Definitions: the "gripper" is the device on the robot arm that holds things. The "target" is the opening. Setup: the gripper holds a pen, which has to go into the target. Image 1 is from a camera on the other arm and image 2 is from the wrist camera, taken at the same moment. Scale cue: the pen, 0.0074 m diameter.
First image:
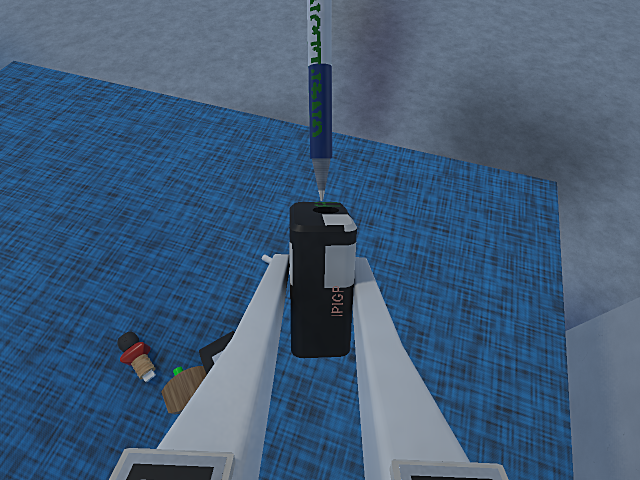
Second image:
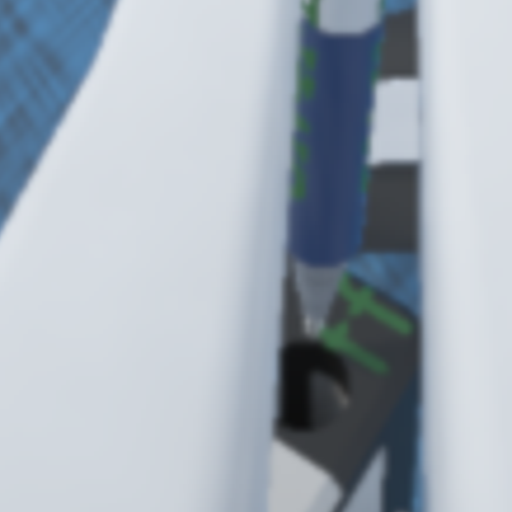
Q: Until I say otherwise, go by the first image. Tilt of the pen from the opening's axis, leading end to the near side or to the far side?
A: near side
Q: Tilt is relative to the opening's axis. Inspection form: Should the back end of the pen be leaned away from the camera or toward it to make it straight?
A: The back end should be leaned 7° toward the camera.
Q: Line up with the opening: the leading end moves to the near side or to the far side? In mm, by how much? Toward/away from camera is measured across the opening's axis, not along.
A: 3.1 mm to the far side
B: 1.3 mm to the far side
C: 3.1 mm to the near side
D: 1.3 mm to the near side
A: C
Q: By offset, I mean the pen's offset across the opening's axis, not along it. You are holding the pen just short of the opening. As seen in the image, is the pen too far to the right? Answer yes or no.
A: No
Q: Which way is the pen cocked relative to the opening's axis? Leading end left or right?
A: right
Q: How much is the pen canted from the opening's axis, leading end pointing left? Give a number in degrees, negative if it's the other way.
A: -2
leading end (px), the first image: x=321, y=200
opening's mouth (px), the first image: x=325, y=210
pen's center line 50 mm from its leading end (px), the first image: x=319, y=38
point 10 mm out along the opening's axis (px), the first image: x=326, y=180
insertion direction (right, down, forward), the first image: [-0.02, 0.94, 0.33]
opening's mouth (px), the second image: x=304, y=384
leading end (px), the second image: x=313, y=336
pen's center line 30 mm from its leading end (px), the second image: x=332, y=106
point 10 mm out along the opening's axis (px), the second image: x=304, y=325
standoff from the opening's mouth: 2.4 mm
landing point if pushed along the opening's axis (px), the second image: x=313, y=350
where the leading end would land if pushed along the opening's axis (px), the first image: x=321, y=207
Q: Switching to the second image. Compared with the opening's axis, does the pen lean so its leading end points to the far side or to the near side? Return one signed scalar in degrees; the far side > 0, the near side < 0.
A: -7
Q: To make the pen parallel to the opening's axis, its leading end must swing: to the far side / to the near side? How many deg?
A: far side, 7°
